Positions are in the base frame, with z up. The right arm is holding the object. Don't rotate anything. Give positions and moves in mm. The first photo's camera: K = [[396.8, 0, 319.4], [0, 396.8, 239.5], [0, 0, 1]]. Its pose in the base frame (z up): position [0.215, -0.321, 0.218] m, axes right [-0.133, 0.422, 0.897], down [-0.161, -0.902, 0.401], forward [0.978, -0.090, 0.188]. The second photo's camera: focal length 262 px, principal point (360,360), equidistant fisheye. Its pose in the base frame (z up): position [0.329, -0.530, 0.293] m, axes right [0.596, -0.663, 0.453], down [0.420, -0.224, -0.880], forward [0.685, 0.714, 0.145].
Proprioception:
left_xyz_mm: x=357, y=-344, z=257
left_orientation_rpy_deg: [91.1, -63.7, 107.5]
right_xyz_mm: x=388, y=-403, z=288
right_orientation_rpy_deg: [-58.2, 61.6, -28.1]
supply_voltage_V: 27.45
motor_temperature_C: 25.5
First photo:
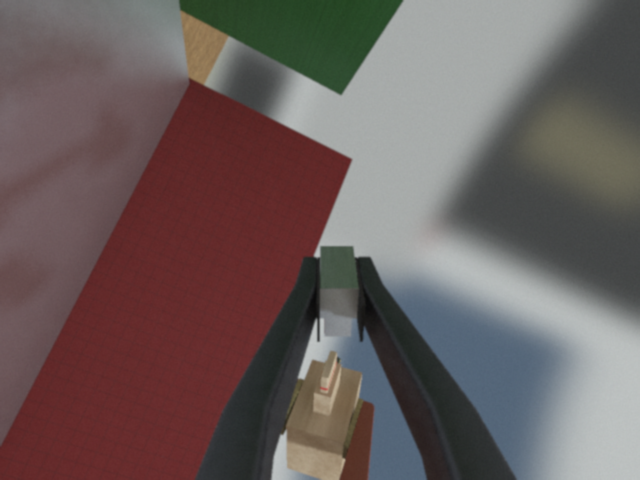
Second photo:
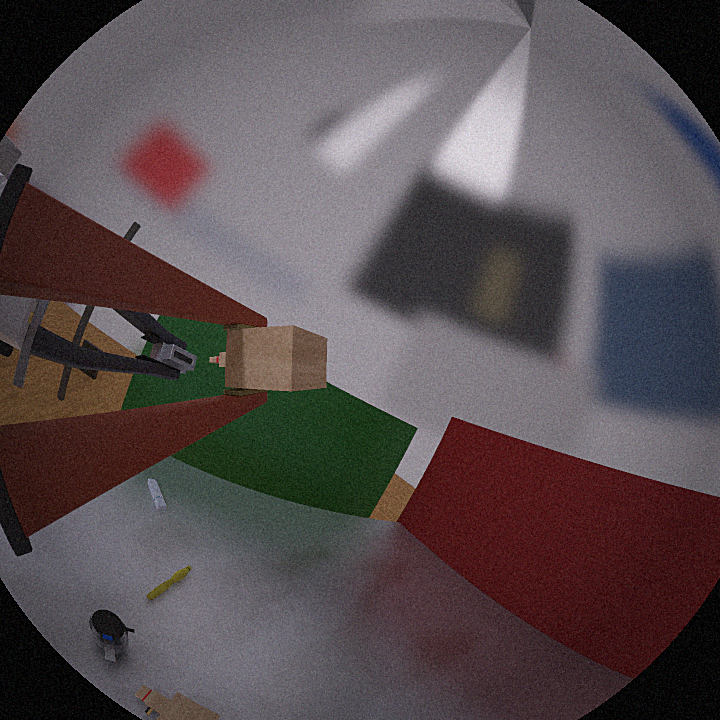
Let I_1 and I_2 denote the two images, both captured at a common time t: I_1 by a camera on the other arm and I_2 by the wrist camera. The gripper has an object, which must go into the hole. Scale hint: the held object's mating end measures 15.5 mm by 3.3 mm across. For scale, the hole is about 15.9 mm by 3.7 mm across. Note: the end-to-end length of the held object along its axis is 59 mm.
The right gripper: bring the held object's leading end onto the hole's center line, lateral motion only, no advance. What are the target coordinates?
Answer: x=386, y=-403, z=290
